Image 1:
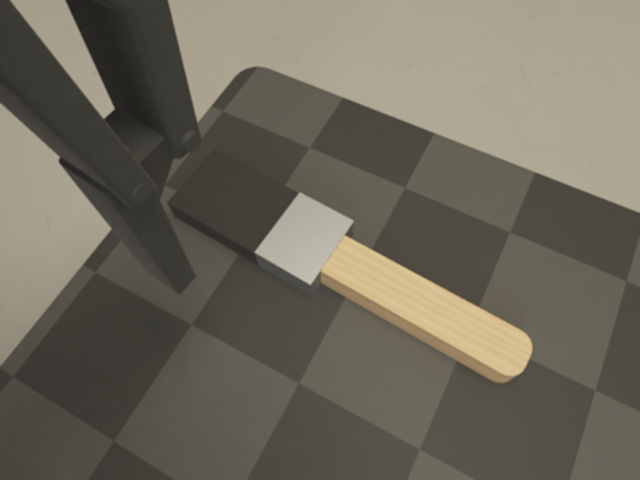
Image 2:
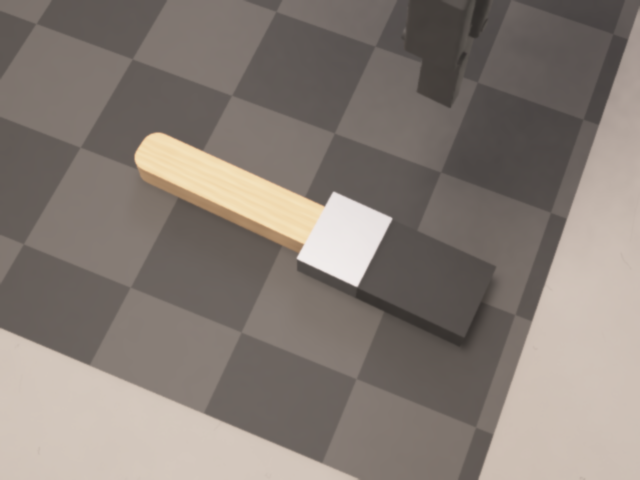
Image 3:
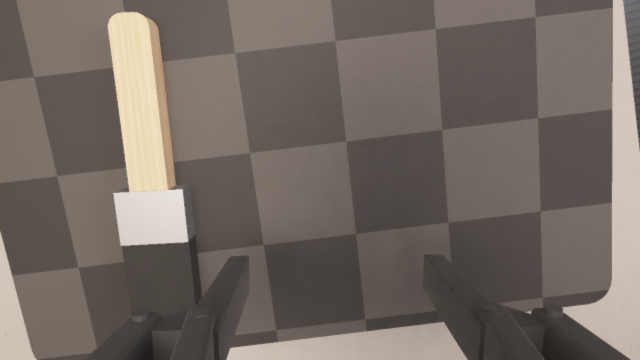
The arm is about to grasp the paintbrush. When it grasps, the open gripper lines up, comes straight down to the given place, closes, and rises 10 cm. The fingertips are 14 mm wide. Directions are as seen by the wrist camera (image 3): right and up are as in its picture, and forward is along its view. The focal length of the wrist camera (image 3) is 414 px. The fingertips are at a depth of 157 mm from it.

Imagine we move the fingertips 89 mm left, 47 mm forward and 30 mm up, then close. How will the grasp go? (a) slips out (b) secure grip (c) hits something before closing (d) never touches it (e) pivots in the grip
b
